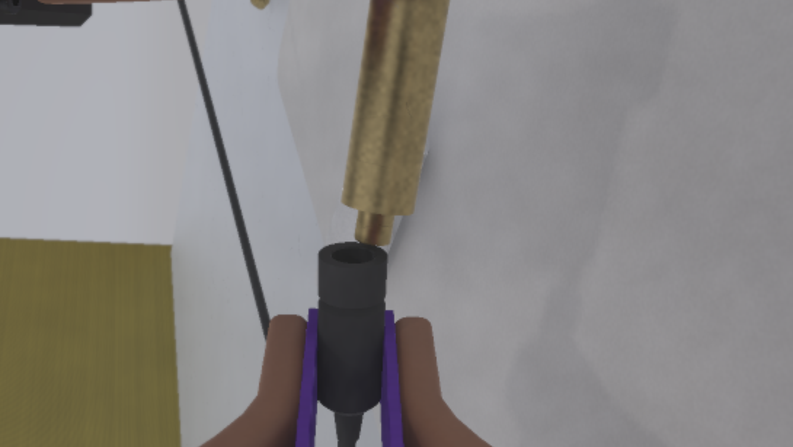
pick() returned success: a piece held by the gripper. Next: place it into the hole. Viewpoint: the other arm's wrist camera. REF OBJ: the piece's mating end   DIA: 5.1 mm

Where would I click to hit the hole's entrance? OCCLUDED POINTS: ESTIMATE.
(353, 254)
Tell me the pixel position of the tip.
(372, 240)
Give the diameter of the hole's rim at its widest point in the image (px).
42 px
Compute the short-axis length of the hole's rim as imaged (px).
16 px
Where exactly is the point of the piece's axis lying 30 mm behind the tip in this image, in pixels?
(407, 17)
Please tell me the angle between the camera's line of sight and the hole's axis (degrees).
68 degrees
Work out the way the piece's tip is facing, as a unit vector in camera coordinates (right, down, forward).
[-0.15, 0.96, 0.25]
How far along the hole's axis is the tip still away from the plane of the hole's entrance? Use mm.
1.4 mm
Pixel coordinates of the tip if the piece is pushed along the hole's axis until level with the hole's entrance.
(371, 250)
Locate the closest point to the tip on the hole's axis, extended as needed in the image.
(353, 245)
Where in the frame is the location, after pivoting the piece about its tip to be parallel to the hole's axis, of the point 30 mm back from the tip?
(380, 14)
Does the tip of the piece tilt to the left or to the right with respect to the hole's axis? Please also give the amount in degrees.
left, 7 degrees
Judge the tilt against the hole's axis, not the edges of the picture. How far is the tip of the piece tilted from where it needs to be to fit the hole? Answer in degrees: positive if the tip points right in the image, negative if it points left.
-7°
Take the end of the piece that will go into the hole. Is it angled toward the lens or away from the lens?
Toward the lens
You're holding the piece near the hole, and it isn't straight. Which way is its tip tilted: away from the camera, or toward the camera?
toward
